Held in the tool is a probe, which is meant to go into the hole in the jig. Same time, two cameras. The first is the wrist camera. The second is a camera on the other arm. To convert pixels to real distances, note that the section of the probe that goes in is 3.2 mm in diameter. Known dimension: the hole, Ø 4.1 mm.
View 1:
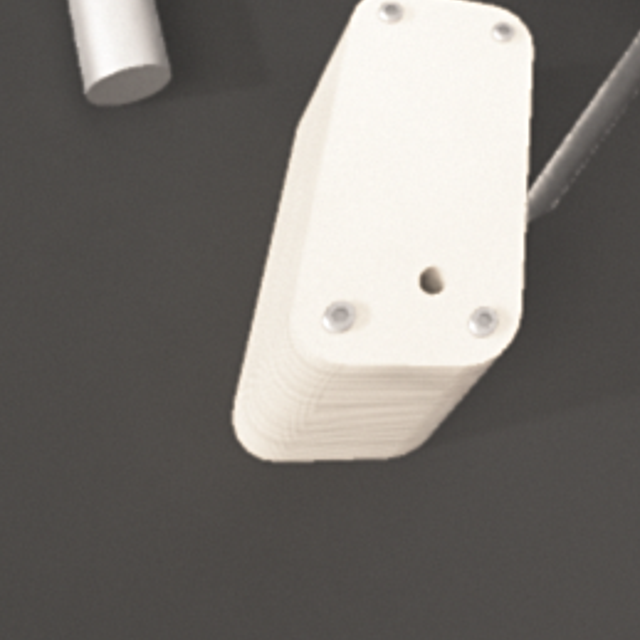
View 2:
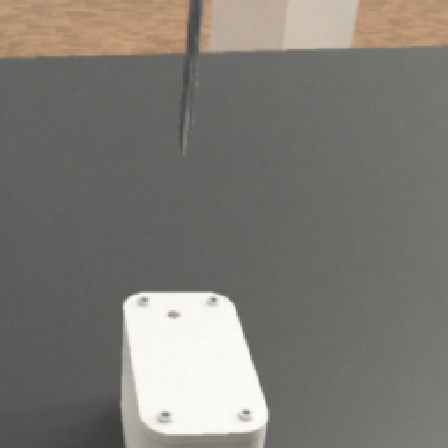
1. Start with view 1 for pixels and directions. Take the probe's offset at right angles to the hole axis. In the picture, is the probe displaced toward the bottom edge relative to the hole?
Yes
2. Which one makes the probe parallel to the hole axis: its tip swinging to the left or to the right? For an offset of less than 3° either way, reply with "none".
none
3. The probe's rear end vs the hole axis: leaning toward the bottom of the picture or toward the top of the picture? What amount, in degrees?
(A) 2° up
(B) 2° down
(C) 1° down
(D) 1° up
A
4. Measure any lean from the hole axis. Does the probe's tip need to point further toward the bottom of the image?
No
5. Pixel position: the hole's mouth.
(433, 280)
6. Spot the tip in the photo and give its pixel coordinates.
(525, 222)
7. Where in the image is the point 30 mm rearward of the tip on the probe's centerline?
(637, 64)
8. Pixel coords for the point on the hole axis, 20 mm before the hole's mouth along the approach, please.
(483, 210)
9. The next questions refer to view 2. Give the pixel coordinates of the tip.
(183, 154)
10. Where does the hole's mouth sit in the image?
(173, 314)
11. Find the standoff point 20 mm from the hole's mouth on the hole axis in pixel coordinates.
(178, 247)
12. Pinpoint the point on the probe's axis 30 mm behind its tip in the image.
(194, 29)
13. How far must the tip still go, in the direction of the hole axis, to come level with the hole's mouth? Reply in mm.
39 mm
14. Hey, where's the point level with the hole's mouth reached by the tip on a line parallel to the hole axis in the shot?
(173, 292)
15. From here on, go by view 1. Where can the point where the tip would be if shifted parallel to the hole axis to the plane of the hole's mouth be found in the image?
(413, 366)
